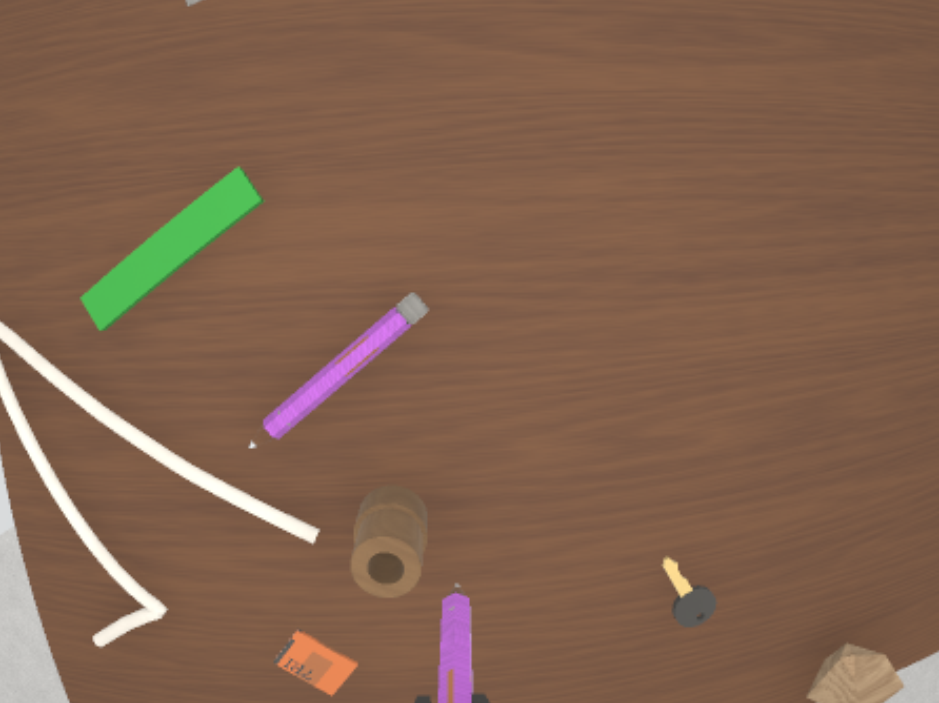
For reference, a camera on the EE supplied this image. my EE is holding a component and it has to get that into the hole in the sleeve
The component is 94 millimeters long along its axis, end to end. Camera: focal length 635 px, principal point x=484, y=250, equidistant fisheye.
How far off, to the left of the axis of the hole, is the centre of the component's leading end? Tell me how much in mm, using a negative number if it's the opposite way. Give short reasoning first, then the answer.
Leading end at x=456, y=584, hole at x=385, y=568
Gap along the axis ≈ 2.5 mm
Pushed straight in, it lands at x=456, y=581
Its miss has a component of 71.1 px to the right
Scale that way ≈ 2.89 px/mm
Offset = 71.1 / 2.89 = 24.6 mm
Answer: -24.6
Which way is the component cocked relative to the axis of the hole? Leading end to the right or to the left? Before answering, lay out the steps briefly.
Leading end at x=456, y=584
50 mm back along its center line: x=455, y=676
If it were straight, that would be at x=464, y=665
The difference has a component of 8.1 px to the left
At about 3.65 px/mm, that's 8.1 / 3.65 = 2.2 mm
Its tail end leans asin(2.2 / 50) = 3° that way, so its leading end points to the right
Answer: Right
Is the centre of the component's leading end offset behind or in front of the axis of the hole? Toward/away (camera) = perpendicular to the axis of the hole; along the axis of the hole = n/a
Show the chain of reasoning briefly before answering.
Leading end at x=456, y=584, hole at x=385, y=568
Gap along the axis ≈ 2.5 mm
Pushed straight in, it lands at x=456, y=581
Its miss has a component of 10.4 px away from the viewer
Scale that way ≈ 2.46 px/mm
Offset = 10.4 / 2.46 = 4.2 mm
Answer: Behind
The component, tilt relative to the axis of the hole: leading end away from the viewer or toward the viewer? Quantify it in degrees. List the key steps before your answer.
Leading end at x=456, y=584
50 mm back along its center line: x=455, y=676
If it were straight, that would be at x=464, y=665
The difference has a component of 11.3 px away from the viewer
At about 2.76 px/mm, that's 11.3 / 2.76 = 4.1 mm
Its tail end leans asin(4.1 / 50) = 5° that way, so its leading end points toward the viewer
Answer: 5° toward
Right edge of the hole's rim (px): x=404, y=569
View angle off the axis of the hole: 27°
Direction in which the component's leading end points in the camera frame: [-0.03, -0.04, 1.00]
